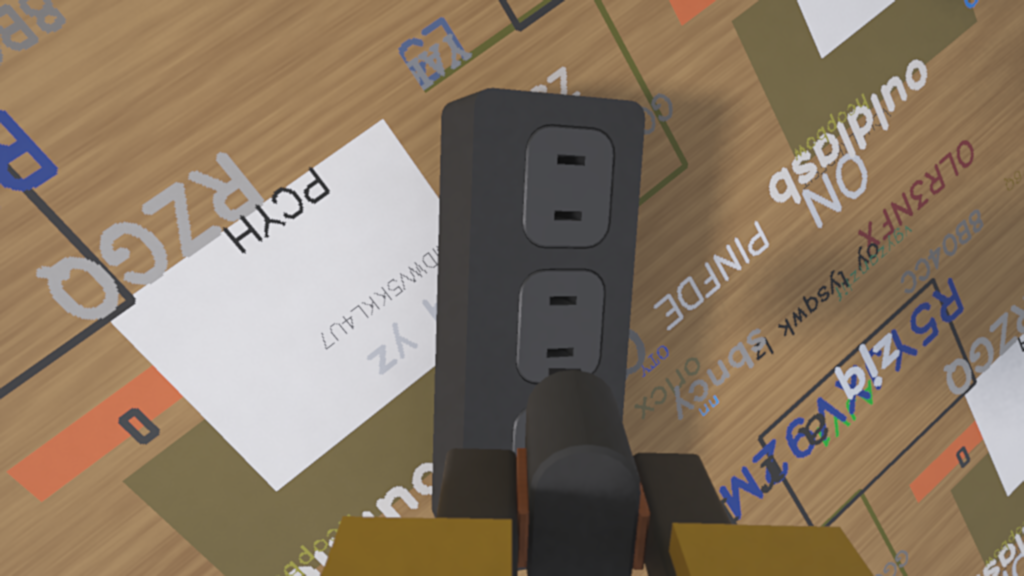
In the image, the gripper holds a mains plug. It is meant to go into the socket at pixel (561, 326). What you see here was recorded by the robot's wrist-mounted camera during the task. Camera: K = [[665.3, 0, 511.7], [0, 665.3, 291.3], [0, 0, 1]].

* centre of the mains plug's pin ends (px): (562, 399)
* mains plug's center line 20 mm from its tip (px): (571, 457)
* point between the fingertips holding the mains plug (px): (572, 474)
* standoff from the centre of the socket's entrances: 27 mm
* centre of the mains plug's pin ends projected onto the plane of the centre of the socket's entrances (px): (516, 363)

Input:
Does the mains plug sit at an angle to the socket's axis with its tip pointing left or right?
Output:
right

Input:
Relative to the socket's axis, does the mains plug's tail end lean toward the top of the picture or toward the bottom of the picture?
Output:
down

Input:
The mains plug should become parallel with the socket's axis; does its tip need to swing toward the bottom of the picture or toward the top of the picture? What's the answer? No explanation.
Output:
down

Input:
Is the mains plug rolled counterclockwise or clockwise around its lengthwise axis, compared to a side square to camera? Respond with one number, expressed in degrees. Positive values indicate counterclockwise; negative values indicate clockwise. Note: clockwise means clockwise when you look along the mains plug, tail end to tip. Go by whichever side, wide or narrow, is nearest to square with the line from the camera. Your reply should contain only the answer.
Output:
-10

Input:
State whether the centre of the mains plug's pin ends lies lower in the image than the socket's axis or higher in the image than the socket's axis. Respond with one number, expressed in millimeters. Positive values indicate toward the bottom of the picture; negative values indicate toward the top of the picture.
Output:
8

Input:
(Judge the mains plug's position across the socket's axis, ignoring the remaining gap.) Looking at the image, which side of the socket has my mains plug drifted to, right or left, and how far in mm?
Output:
Left, 12 mm

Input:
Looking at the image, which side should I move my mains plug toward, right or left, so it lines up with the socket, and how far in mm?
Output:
Right, 12 mm

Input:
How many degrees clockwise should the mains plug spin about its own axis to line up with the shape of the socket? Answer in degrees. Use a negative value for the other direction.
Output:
3

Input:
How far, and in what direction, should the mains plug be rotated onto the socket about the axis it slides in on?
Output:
3 degrees clockwise
